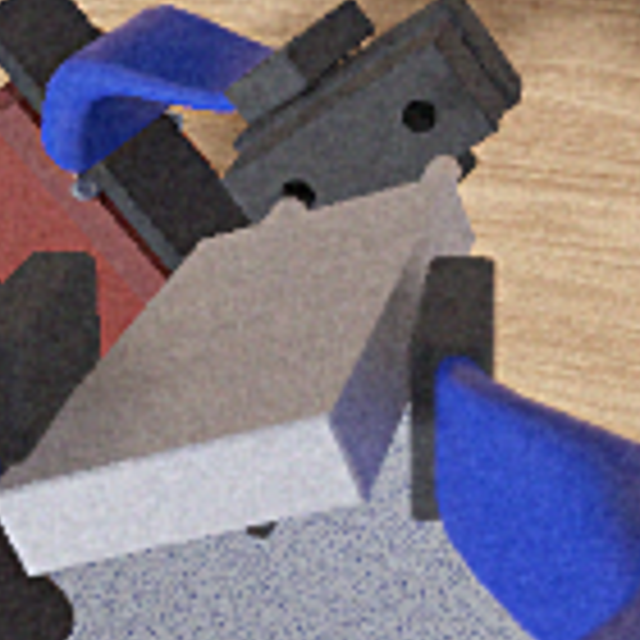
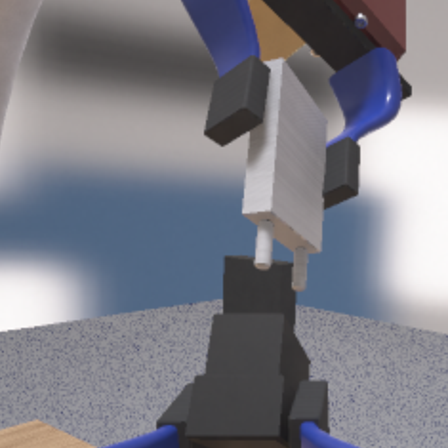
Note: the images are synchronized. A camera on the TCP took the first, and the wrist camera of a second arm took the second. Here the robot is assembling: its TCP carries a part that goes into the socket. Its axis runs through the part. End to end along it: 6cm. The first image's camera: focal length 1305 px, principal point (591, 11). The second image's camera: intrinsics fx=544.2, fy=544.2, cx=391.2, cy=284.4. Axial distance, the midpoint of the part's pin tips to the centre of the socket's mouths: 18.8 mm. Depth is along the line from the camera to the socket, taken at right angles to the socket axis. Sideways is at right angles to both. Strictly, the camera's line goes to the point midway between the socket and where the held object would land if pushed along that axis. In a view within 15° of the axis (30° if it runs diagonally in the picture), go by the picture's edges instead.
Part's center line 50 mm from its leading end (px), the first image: (217, 428)
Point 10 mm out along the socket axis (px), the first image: (344, 181)
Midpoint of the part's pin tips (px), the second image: (281, 279)
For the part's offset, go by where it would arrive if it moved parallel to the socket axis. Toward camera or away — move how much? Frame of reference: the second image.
5 mm toward the camera.
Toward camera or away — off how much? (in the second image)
5 mm away from the camera.
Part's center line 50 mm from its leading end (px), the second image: (292, 121)
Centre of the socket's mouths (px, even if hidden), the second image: (267, 339)
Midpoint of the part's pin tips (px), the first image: (368, 190)
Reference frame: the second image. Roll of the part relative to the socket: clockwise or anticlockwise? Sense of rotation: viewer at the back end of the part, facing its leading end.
Clockwise
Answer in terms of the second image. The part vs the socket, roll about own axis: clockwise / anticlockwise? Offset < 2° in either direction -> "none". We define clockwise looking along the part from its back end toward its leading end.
Clockwise
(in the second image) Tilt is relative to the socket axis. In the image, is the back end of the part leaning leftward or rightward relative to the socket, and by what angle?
Leftward, 2°
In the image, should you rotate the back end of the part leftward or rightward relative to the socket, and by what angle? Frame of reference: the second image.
Rightward, 2°
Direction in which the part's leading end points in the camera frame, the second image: [-0.01, 0.96, -0.29]
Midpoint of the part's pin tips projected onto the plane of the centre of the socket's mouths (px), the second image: (275, 345)
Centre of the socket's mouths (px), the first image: (357, 156)
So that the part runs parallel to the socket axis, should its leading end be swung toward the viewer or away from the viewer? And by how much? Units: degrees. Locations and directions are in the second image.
Toward, 7°
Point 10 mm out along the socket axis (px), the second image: (271, 302)
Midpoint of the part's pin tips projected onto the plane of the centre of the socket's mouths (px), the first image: (390, 141)
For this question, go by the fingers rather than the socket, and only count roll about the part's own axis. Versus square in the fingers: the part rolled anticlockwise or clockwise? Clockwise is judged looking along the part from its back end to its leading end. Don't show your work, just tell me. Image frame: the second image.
Anticlockwise
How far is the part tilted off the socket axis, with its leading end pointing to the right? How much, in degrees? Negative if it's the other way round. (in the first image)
3
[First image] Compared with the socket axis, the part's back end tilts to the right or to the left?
Left
